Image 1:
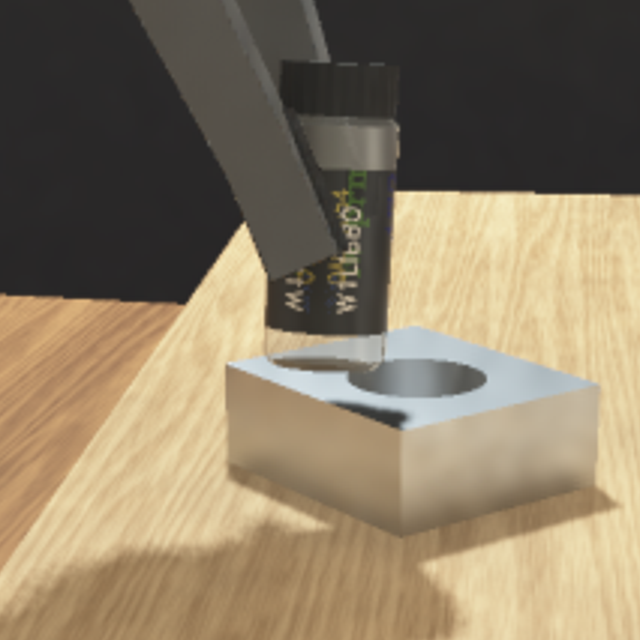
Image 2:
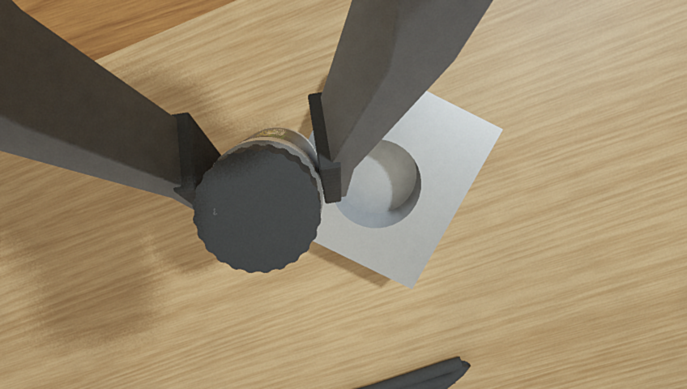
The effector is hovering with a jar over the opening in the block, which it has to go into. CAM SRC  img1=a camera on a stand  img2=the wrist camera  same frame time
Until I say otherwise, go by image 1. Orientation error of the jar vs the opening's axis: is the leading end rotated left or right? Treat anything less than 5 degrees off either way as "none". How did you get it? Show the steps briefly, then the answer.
Leading end at [323, 364]
50 mm back along its center line: [335, 155]
If it were straight, that would be at [323, 159]
The difference has a component of 10.6 px right
At about 4.27 px/mm, that's 10.6 / 4.27 = 2.5 mm
Its rear end leans asin(2.5 / 50) = 3° that way, so its leading end points left
Final answer: none

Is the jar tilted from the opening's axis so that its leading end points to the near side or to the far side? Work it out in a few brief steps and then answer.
If it were straight, the jar would be seen about 74° from end-on
It's seen about 82° from end-on
Its rear end leans 82 - 74 = 8° to the far side, so its leading end points to the near side
Final answer: near side

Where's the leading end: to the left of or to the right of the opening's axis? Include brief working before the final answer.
Leading end at [323, 364], opening at [416, 377]
Gap along the axis ≈ 11.5 mm
Pushed straight in, it lands at [323, 410]
Its miss has a component of 93.0 px left
Scale that way ≈ 4.04 px/mm
Offset = 93.0 / 4.04 = 23.0 mm
Final answer: left

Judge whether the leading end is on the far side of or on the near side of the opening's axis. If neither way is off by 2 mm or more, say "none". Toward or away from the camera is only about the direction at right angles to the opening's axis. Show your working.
Leading end at [323, 364], opening at [416, 377]
Gap along the axis ≈ 11.5 mm
Pushed straight in, it lands at [323, 410]
Its miss has a component of 32.9 px to the near side
Scale that way ≈ 1.16 px/mm
Offset = 32.9 / 1.16 = 28.4 mm
Final answer: near side

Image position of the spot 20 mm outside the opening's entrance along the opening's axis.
[417, 301]

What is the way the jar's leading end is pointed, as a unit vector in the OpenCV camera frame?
[-0.05, 0.98, 0.19]

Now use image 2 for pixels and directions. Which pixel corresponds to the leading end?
[279, 166]

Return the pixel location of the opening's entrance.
[375, 184]

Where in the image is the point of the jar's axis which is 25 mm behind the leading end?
[273, 177]

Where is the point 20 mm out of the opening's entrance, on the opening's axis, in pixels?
[375, 195]

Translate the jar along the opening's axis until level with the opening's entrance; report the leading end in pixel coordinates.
[285, 161]
